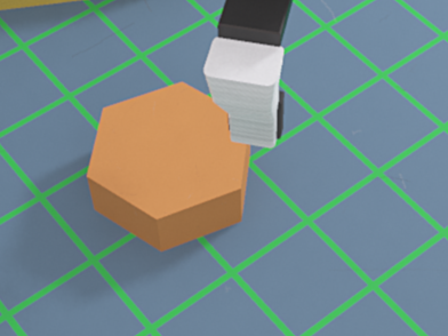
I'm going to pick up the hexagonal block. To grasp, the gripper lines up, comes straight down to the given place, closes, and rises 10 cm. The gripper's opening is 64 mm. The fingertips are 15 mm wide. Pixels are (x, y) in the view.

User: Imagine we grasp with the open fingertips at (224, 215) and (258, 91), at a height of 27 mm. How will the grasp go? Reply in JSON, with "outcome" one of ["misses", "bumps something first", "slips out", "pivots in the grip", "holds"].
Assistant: {"outcome": "misses"}
